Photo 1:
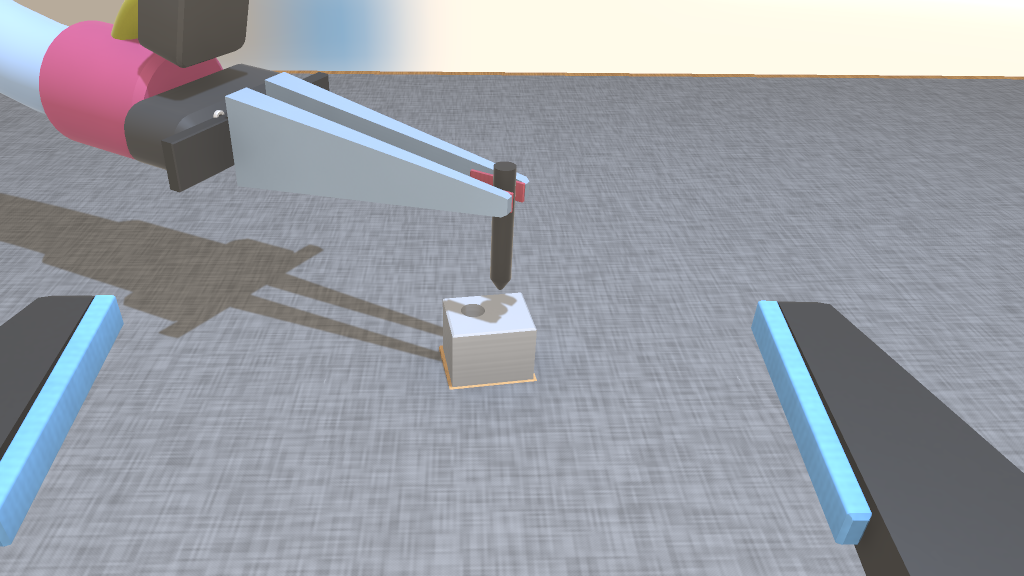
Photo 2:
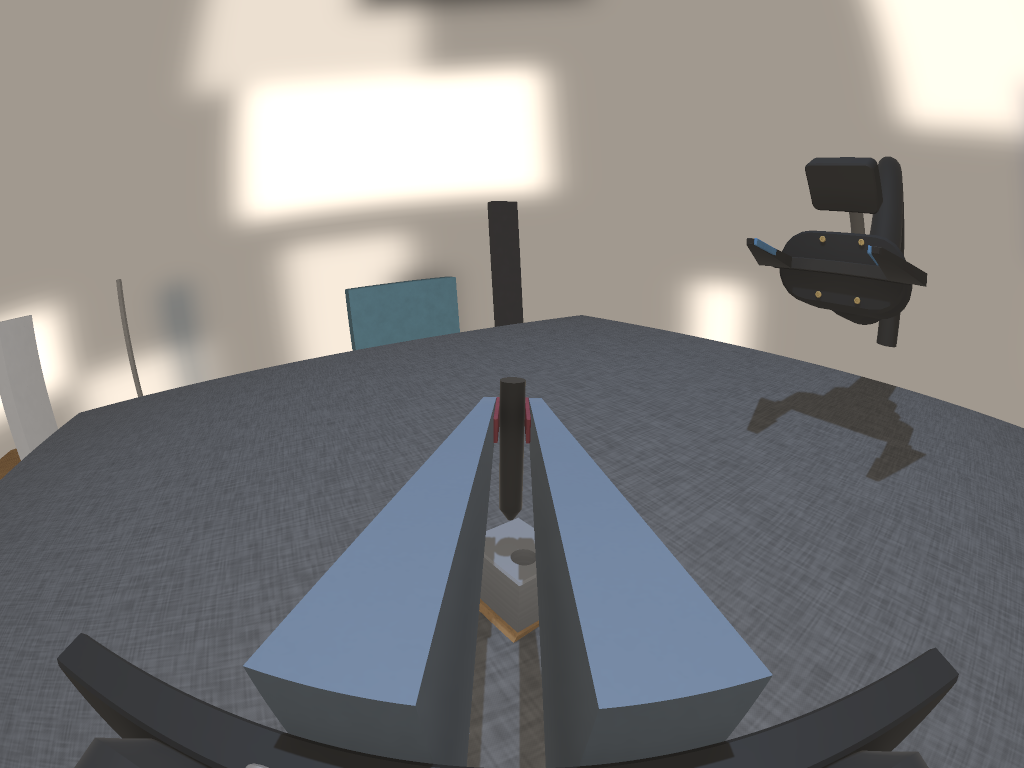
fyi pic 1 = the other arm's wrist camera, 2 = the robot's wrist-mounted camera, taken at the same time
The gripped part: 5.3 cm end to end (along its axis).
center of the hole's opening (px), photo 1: (472, 310)
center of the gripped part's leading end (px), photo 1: (500, 288)
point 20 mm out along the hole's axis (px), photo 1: (473, 267)
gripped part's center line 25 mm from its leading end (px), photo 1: (502, 232)
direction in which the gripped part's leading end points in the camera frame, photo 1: [-0.04, 0.84, 0.54]
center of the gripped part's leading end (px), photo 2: (510, 518)
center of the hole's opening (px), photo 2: (523, 557)
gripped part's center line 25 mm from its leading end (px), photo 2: (511, 458)
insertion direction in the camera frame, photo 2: [-0.02, 0.97, 0.25]
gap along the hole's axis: 11 mm
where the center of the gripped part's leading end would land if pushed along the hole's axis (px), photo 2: (510, 542)
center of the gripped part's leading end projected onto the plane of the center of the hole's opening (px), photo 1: (499, 310)

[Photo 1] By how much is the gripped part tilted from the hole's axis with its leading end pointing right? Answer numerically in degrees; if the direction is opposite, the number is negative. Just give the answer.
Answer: 0.0

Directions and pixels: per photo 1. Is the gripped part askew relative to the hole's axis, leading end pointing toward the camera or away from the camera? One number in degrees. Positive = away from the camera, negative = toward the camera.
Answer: 0.0

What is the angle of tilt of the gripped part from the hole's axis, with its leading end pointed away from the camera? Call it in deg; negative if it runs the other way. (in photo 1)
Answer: 0.0

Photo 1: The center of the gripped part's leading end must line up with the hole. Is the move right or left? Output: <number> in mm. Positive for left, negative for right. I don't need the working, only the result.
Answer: 11

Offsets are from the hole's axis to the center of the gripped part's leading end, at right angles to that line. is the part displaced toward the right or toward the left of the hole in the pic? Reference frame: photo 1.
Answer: toward the right

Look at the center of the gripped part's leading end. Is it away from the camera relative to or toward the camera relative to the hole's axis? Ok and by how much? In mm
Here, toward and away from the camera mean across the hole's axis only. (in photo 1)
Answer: 0 mm
